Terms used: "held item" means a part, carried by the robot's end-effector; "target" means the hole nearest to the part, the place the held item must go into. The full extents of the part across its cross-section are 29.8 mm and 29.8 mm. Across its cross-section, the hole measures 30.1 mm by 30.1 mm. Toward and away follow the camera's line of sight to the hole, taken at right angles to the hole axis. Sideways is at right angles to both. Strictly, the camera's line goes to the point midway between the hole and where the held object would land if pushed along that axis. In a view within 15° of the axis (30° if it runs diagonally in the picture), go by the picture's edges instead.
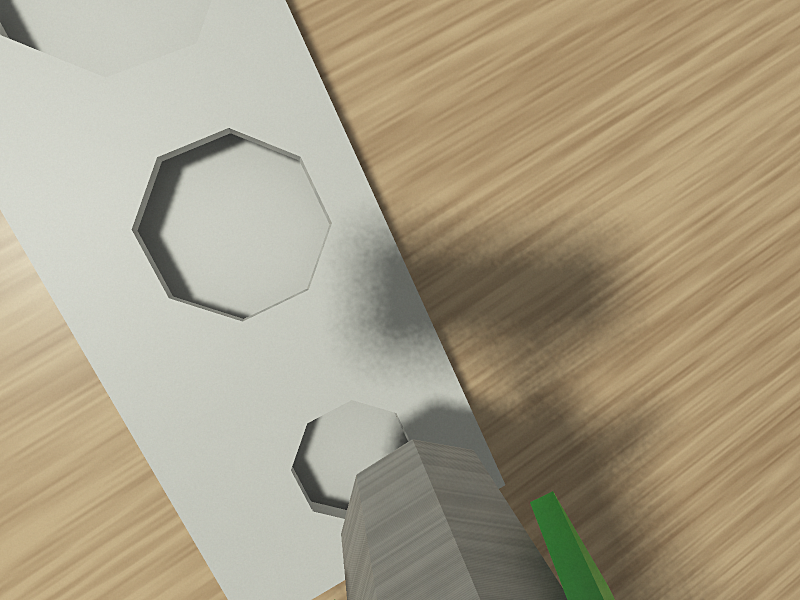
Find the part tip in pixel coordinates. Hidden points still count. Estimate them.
(423, 515)
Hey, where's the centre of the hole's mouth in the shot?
(355, 461)
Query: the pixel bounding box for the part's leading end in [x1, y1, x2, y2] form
[343, 441, 499, 585]
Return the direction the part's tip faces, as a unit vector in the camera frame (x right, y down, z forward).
[-0.16, -0.18, 0.97]
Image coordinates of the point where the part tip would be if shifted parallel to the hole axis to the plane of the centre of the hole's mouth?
(383, 449)
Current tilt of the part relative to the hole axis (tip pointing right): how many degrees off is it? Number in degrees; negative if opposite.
6
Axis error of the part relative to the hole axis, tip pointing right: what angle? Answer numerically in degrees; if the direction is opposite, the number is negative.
6
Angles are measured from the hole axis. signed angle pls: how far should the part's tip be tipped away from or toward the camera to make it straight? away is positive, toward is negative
+4°
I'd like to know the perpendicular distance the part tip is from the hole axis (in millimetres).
8.1 mm
